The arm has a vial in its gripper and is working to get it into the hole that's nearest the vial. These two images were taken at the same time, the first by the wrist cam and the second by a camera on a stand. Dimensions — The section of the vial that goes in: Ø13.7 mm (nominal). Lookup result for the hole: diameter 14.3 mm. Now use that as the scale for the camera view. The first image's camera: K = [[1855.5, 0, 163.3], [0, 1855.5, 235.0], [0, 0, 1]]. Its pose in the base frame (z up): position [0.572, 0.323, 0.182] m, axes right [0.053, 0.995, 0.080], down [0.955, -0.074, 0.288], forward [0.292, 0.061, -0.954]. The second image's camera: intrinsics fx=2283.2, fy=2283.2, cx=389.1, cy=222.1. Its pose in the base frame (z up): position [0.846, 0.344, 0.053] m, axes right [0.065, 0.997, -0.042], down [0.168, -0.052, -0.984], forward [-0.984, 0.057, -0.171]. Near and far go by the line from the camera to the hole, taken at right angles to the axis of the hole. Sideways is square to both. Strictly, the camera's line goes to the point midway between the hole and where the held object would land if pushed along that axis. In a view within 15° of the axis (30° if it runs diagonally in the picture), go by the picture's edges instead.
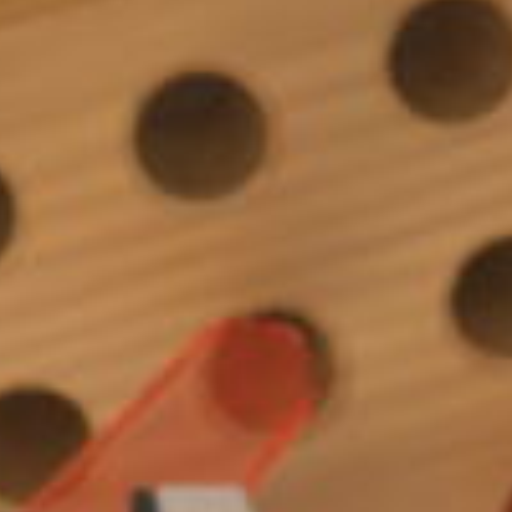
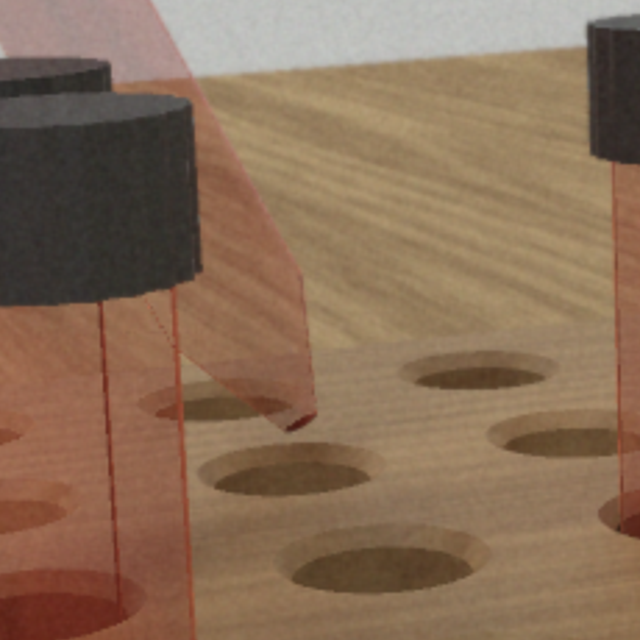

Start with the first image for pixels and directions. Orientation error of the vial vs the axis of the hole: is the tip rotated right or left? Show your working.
Tip at (285, 339)
30 mm back along its center line: (187, 451)
If it were straight, that would be at (332, 452)
The difference has a component of 135.2 px left
At about 10.94 px/mm, that's 135.2 / 10.94 = 12.4 mm
Its rear end leans asin(12.4 / 30) = 24° that way, so its tip points right
Answer: right
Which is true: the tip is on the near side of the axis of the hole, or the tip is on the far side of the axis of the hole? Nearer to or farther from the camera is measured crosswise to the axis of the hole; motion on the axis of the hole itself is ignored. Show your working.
The first image: tip at (285, 339), hole at (273, 377)
The second image: tip at (300, 423), hole at (292, 468)
Let g be the gap along the axis, d the offset away from the first image's camera, and s the offset to the right in the first image
s ≈ 2.7 mm
In the first image it looks -3.3 mm out along the axis: 0.38 g + 0.92 d - 0.02 s = -3.3
In the second image it looks 4.1 mm out along the axis: 0.96 g - 0.26 d + 0.09 s = 4.1
Solving: g = 2.8 mm, d = -4.7 mm
Answer: near side
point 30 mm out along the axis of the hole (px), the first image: (317, 493)
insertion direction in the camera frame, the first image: [-0.08, -0.29, 0.95]
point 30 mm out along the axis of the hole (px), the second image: (275, 139)
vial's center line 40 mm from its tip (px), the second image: (87, 43)
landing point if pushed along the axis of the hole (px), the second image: (302, 451)
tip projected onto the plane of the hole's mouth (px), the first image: (282, 330)
